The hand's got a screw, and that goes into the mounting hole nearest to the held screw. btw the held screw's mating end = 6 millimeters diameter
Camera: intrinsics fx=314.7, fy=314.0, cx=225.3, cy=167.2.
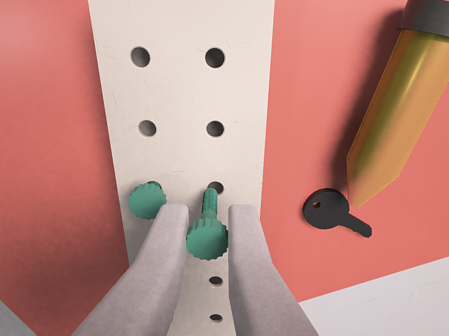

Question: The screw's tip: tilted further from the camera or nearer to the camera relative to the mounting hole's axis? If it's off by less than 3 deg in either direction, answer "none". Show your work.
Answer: If it were straight, the screw would be seen about 30° from end-on
It's seen about 32° from end-on
Its rear end leans 32 - 30 = 2° further from the camera, so its tip points nearer to the camera
Answer: none
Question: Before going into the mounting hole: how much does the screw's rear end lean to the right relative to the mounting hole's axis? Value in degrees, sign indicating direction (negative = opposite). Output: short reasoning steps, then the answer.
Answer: Tip at (210, 193)
30 mm back along its center line: (207, 241)
If it were straight, that would be at (206, 239)
The difference has a component of 0.6 px to the right
At about 3.04 px/mm, that's 0.6 / 3.04 = 0.2 mm
Its rear end leans asin(0.2 / 30) = 0° that way
Answer: 0
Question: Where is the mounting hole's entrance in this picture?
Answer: (215, 189)
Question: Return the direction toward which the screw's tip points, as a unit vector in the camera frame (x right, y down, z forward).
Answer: [-0.01, -0.45, 0.89]
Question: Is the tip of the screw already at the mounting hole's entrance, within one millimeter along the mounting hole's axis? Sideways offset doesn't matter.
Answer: no
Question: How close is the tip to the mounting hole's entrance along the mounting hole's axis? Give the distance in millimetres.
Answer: 3.3 mm
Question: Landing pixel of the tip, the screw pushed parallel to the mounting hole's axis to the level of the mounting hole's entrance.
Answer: (210, 189)
